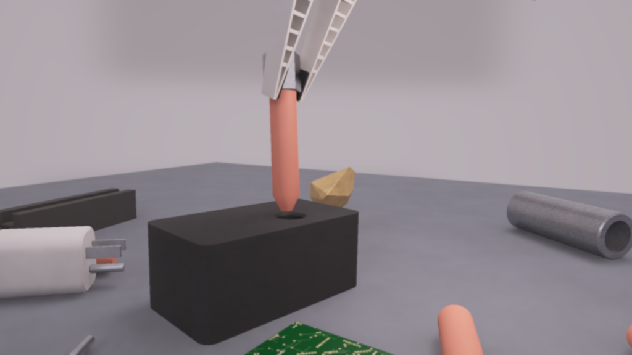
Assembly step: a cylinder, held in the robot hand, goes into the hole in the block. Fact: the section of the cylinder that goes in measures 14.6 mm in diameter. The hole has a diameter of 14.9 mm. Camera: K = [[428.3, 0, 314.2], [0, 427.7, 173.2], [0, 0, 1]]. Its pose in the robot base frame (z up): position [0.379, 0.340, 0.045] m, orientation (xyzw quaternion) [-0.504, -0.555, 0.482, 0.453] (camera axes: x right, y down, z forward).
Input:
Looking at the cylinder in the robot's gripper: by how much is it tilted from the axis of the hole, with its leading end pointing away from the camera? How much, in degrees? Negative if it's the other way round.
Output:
-9

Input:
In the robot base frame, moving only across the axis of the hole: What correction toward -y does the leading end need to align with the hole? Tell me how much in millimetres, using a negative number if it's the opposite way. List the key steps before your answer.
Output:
Move to the right ≈ 1.9 mm, along [-0.14, 0.99, 0.00]
Move further from the camera ≈ -2.8 mm, along [-0.99, -0.14, 0.00]
y: 1.9 × 0.99 + -2.8 × -0.14 = 2.3 mm
Answer: -2.3

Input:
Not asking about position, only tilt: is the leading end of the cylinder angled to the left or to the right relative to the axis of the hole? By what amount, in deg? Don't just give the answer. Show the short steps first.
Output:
Leading end at [286, 211]
50 mm back along its center line: [283, 118]
If it were straight, that would be at [287, 117]
The difference has a component of 4.0 px to the left
At about 1.89 px/mm, that's 4.0 / 1.89 = 2.1 mm
Its rear end leans asin(2.1 / 50) = 2° that way, so its leading end points to the right
Answer: 2° right

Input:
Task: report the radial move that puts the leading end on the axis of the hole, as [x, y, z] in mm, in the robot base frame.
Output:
[2.5, 2.3, 0.0]

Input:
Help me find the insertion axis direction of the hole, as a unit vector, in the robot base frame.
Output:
[0.00, 0.00, -1.00]

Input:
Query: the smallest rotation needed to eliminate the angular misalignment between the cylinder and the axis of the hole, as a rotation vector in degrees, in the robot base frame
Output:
[-4, 8, 0]

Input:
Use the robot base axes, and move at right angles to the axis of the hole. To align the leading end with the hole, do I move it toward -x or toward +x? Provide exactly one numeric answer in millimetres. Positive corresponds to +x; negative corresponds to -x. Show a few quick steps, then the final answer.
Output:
Move to the right ≈ 1.9 mm, along [-0.14, 0.99, 0.00]
Move further from the camera ≈ -2.8 mm, along [-0.99, -0.14, 0.00]
x: 1.9 × -0.14 + -2.8 × -0.99 = 2.5 mm
Answer: +2.5
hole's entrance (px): [290, 215]
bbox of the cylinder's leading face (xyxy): [281, 210, 291, 211]
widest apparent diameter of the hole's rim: 28 px
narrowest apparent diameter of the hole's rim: 6 px
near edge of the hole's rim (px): [290, 218]
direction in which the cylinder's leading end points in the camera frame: [0.03, 1.00, -0.02]
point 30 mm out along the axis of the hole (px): [290, 159]
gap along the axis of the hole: 1.9 mm
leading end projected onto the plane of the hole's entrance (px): [286, 214]
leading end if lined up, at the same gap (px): [290, 212]
